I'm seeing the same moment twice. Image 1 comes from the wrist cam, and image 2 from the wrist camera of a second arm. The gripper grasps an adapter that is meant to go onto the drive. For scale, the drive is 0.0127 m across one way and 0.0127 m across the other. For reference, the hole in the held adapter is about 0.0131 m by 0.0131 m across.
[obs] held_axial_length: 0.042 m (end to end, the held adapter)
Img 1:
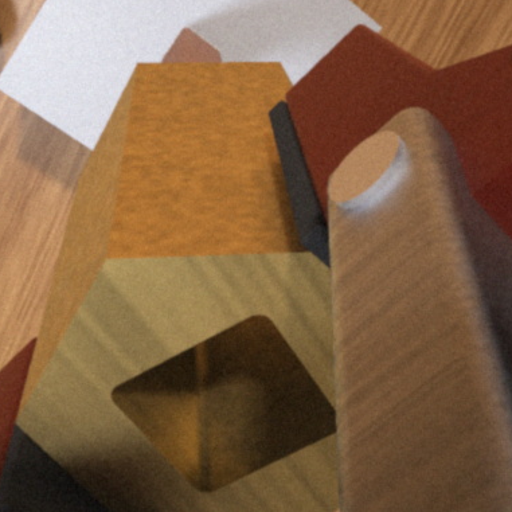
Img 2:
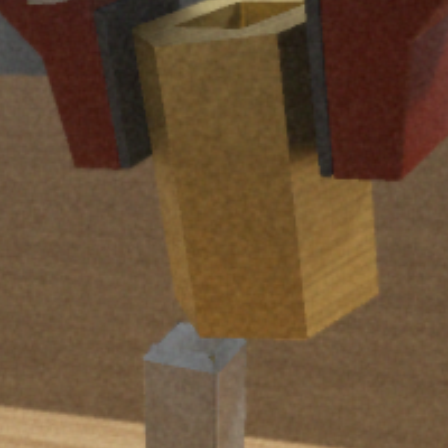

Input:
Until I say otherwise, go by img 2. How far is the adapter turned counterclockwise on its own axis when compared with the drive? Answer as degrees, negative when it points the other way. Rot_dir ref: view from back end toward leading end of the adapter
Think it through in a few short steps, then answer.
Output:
Across its leading end, its midline runs from (210, 278) to (344, 317)
Matched to the drive, that would run from (191, 293) to (361, 300)
So it's rolled about 23° clockwise
Answer: -23
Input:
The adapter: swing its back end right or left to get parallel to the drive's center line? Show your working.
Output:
Leading end at (272, 296)
30 mm back along its center line: (249, 101)
If it were straight, that would be at (279, 96)
The difference has a component of 29.6 px left
At about 7.4 px/mm, that's 29.6 / 7.4 = 4.0 mm
Its back end leans asin(4.0 / 30) = 8° that way, so its leading end points right
Answer: Right
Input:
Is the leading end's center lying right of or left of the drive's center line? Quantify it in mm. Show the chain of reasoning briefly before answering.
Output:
Leading end at (272, 296), drive at (195, 337)
Gap along the axis ≈ 6.9 mm
Pushed straight on, it lands at (271, 337)
Its miss has a component of 76.3 px right
Scale that way ≈ 6.56 px/mm
Offset = 76.3 / 6.56 = 11.6 mm
Answer: Right, 11.6 mm
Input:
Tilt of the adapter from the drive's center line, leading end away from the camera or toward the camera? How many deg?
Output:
Away, 2 deg
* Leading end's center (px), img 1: (213, 174)
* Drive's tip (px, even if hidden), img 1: (192, 242)
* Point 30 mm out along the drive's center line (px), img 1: (192, 355)
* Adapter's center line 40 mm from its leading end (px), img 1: (229, 395)
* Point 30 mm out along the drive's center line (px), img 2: (194, 147)
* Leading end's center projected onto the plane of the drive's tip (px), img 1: (211, 158)
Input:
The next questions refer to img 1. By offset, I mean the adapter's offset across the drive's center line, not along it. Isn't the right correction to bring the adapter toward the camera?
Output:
No
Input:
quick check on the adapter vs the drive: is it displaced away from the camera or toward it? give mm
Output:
toward the camera, 11.3 mm
